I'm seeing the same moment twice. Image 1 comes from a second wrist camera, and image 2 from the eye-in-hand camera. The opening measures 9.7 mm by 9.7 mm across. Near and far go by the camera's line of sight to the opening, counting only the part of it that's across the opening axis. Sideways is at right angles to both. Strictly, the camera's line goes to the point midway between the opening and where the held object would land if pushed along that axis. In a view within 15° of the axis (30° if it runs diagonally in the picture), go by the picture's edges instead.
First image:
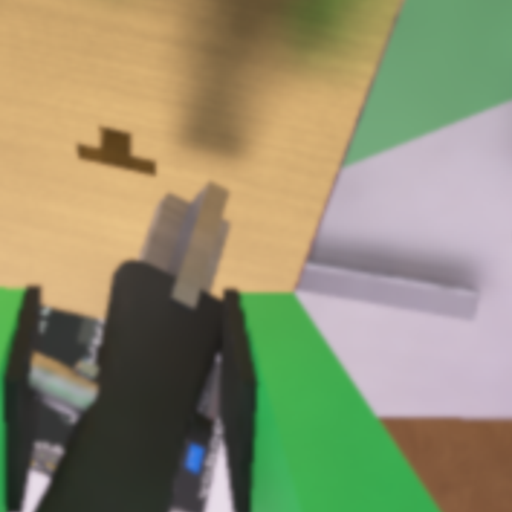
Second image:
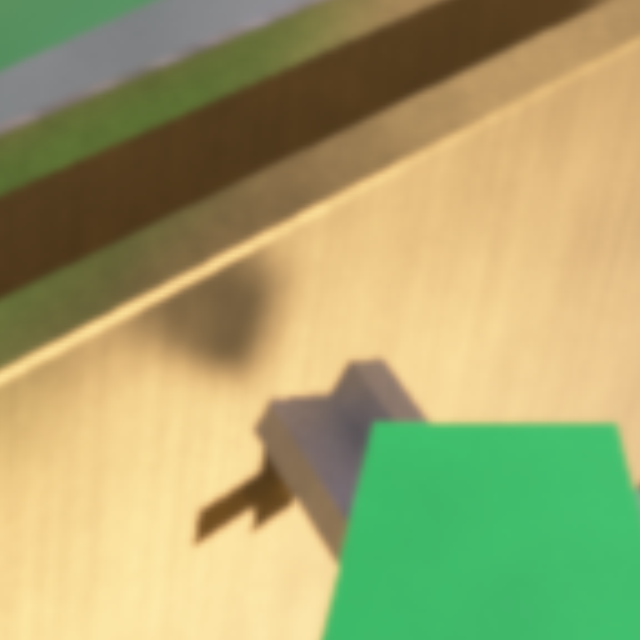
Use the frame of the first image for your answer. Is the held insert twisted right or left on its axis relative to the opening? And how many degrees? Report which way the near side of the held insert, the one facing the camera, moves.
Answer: right, 19.7°
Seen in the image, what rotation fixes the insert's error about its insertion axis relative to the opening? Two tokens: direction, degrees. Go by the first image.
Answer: anticlockwise 19.7
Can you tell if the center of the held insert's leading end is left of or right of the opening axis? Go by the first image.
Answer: right
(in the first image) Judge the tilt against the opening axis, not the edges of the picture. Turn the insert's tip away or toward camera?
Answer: toward
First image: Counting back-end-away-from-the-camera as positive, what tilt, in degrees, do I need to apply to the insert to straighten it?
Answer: 11.1 degrees
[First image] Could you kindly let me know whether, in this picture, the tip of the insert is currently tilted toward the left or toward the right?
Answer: The tip is tilted toward the right.
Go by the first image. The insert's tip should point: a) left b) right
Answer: a
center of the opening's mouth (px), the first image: [115, 149]
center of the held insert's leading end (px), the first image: [204, 201]
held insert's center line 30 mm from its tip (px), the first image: [129, 436]
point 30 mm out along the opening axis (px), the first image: [41, 395]
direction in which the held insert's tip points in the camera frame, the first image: [0.28, -0.75, 0.60]
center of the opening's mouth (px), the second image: [249, 494]
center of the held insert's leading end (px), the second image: [308, 407]
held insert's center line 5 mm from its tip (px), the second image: [345, 462]
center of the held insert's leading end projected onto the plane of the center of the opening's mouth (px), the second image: [274, 375]
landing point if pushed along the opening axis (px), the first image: [211, 174]
